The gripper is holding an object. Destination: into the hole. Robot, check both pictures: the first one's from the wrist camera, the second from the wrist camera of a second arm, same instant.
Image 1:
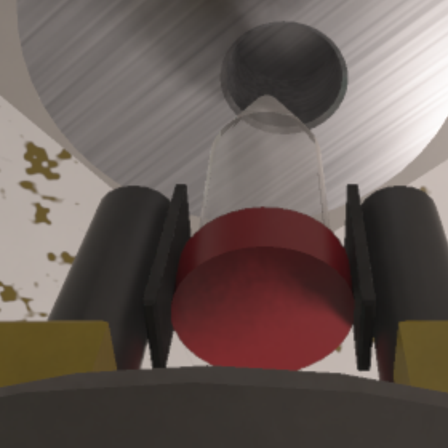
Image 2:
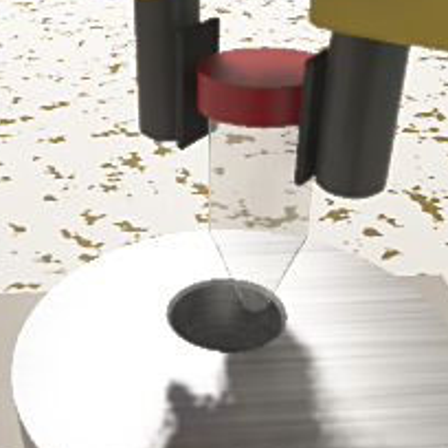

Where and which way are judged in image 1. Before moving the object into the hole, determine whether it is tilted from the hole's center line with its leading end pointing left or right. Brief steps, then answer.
Leading end at (266, 105)
30 mm back along its center line: (265, 208)
If it were straight, that would be at (258, 205)
The difference has a component of 6.9 px right
At about 6.48 px/mm, that's 6.9 / 6.48 = 1.1 mm
Its rear end leans asin(1.1 / 30) = 2° that way, so its leading end points left
=> left
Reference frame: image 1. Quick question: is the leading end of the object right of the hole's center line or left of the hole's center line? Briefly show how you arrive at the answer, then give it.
Leading end at (266, 105), hole at (284, 80)
Gap along the axis ≈ 0.2 mm
Pushed straight in, it lands at (266, 105)
Its miss has a component of 15.9 px left
Scale that way ≈ 5.05 px/mm
Offset = 15.9 / 5.05 = 3.1 mm
=> left
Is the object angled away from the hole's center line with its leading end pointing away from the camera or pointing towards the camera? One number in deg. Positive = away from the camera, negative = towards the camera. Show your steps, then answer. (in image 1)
Leading end at (266, 105)
30 mm back along its center line: (265, 208)
If it were straight, that would be at (258, 205)
The difference has a component of 3.3 px away from the camera
At about 5.13 px/mm, that's 3.3 / 5.13 = 0.6 mm
Its rear end leans asin(0.6 / 30) = 1° that way, so its leading end points towards the camera
=> -1
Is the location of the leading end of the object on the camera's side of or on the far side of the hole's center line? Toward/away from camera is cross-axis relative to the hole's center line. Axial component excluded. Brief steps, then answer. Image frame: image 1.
Image 1: leading end at (266, 105), hole at (284, 80)
Image 2: leading end at (255, 304), hole at (226, 312)
Let g be the gap along the axis, d the offset away from image 1's camera, and s the offset to the right in image 1
s ≈ -3.2 mm
In image 1 it looks 5.2 mm out along the axis: 0.47 g + 0.88 d + 0.02 s = 5.2
In image 2 it looks 1.9 mm out along the axis: 0.79 g + 0.49 d + 0.36 s = 1.9
Solving: g = 0.2 mm, d = 5.9 mm
=> far side
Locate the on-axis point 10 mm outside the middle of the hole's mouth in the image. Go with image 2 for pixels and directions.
(227, 272)
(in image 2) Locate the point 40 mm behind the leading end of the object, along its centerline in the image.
(262, 118)
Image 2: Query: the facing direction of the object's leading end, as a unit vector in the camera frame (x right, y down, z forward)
[0.03, 0.84, 0.55]
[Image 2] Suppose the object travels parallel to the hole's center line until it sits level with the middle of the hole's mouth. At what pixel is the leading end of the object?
(255, 305)
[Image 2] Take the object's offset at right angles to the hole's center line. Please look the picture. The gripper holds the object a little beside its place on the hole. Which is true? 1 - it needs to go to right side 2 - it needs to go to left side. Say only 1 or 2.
2
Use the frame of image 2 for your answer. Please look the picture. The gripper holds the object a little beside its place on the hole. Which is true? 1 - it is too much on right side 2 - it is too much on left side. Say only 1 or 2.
1
